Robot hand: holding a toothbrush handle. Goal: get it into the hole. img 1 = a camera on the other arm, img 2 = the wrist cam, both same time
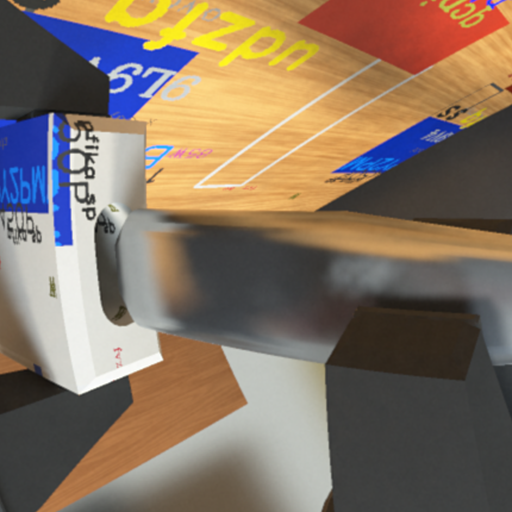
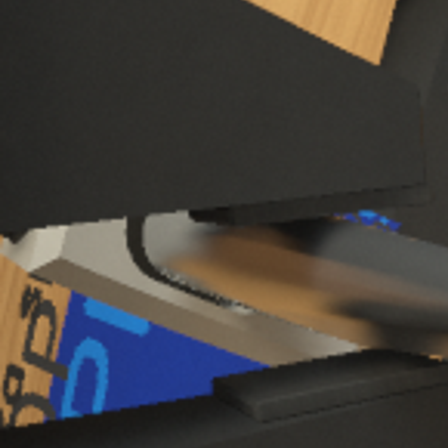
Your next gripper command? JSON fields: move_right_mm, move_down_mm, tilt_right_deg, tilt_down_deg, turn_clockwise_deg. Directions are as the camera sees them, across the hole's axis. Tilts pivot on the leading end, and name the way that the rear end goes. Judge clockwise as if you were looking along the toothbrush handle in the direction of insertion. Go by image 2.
{"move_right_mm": 0.0, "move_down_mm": 0.0, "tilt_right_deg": 0, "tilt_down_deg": 0, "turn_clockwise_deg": 0}
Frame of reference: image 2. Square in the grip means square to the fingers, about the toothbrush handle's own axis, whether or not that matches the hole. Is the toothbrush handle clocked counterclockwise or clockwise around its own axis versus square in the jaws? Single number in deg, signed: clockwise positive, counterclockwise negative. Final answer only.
25
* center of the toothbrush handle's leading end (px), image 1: (128, 266)
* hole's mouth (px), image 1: (119, 265)
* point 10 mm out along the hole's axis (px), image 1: (161, 271)
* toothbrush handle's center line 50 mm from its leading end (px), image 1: (470, 298)
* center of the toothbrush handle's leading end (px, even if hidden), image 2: (211, 251)
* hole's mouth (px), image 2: (206, 250)
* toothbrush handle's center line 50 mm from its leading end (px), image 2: (393, 289)
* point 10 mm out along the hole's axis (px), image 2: (231, 255)
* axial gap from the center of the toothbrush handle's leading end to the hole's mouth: 2 mm
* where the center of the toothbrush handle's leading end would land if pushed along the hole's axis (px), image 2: (206, 250)
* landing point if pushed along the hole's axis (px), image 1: (120, 265)
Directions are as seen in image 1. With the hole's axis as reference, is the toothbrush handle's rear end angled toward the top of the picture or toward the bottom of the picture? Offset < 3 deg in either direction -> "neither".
neither
